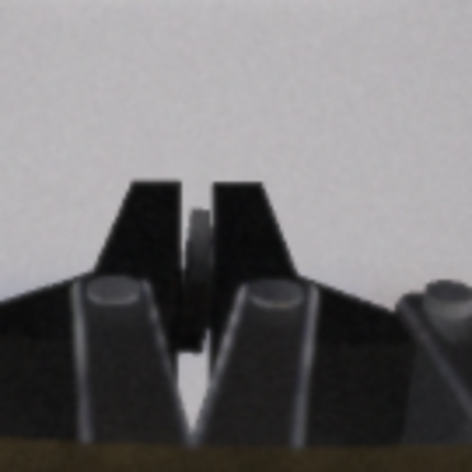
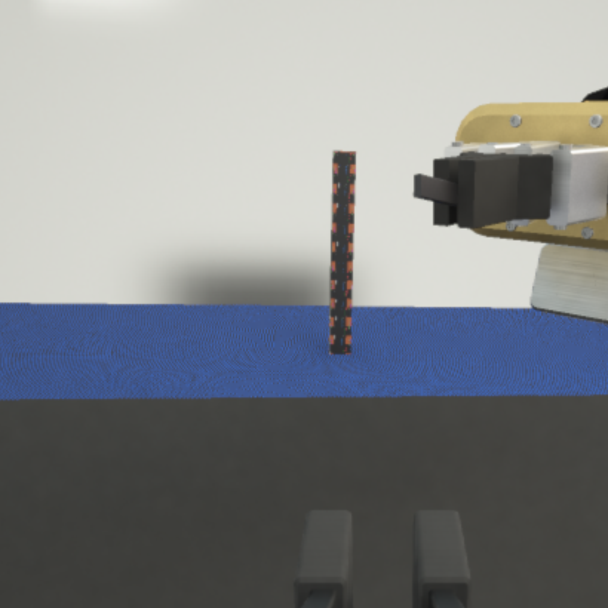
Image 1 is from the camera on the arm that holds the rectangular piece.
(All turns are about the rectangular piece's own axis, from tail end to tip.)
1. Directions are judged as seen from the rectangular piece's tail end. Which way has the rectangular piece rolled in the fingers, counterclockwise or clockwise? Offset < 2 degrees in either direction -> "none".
Clockwise

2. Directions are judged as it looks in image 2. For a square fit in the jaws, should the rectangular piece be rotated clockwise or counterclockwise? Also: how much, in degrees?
Clockwise, 7 degrees
